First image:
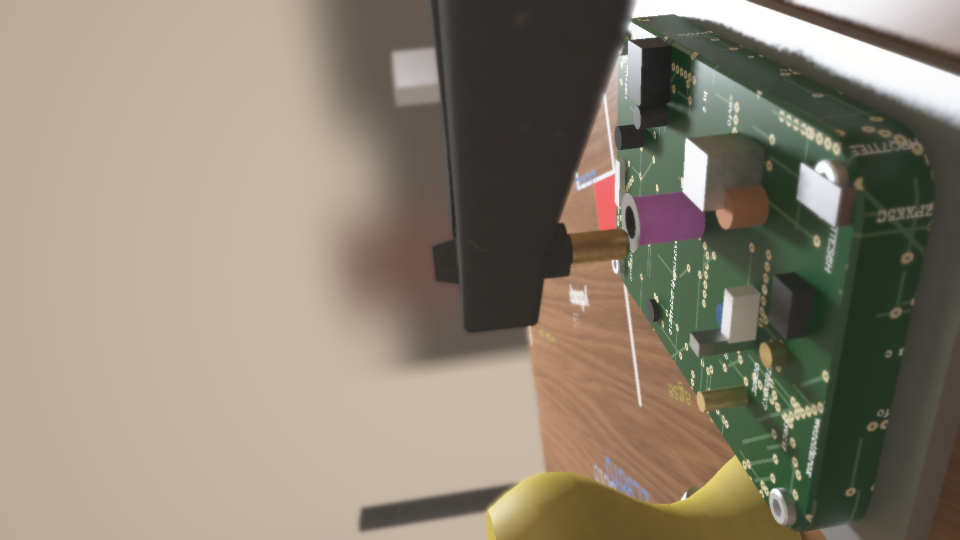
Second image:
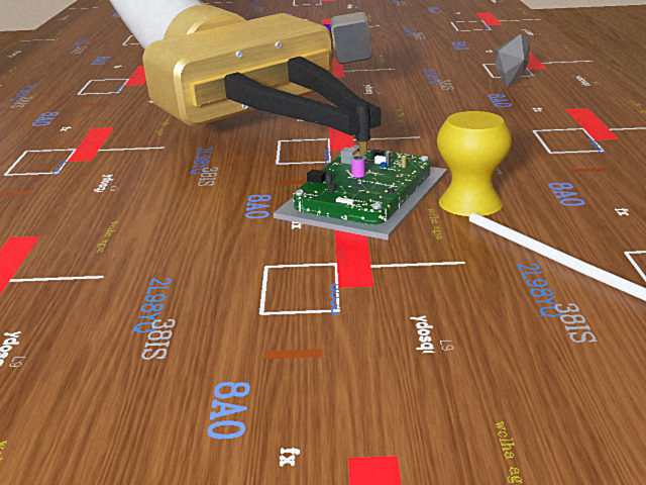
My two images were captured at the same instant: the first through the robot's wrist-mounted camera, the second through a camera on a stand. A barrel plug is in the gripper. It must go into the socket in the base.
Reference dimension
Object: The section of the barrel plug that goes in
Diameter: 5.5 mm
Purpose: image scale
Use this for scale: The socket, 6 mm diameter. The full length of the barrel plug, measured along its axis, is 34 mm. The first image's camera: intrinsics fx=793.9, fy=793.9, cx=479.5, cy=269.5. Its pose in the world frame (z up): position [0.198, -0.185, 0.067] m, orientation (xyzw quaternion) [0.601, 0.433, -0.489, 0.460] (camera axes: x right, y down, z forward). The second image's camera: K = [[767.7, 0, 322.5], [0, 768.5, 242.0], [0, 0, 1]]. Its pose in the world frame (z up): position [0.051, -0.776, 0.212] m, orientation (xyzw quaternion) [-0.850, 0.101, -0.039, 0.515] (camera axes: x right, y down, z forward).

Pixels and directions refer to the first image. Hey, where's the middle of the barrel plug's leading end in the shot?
(627, 242)
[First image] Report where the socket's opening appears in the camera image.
(630, 222)
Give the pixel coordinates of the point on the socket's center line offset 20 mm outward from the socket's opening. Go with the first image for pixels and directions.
(519, 236)
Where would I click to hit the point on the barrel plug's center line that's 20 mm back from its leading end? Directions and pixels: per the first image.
(514, 255)
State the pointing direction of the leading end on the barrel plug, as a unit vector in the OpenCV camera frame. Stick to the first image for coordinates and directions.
[0.99, -0.11, 0.06]
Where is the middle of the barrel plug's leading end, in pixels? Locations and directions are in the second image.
(363, 154)
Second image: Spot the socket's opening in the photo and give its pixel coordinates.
(358, 157)
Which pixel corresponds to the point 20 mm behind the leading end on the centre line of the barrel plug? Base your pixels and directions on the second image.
(362, 125)
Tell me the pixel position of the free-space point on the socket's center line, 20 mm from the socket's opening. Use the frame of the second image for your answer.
(357, 128)
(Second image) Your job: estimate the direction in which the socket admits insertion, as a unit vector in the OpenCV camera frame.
[0.04, 0.88, 0.47]
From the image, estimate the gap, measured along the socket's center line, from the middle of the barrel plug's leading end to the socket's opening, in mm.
1.5
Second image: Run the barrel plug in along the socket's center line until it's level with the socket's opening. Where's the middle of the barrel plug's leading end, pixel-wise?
(363, 156)
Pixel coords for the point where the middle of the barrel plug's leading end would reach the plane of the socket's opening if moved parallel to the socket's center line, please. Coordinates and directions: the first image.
(635, 241)
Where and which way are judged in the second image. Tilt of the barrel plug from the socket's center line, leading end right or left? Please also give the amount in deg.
1° right
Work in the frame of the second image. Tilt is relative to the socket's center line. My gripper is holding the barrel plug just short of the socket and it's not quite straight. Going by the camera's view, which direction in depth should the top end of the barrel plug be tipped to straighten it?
Away from the camera
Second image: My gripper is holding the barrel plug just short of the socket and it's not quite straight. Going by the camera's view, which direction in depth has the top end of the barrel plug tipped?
Toward the camera
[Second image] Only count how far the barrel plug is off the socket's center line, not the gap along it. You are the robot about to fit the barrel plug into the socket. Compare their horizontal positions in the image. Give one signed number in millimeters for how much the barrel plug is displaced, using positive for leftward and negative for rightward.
-3.5 mm
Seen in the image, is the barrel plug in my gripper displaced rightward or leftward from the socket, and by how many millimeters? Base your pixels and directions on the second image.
Rightward, 3.5 mm
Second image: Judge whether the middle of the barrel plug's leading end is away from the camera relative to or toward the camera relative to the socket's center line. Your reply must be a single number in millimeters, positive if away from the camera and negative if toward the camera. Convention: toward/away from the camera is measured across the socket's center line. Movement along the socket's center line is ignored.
1.5
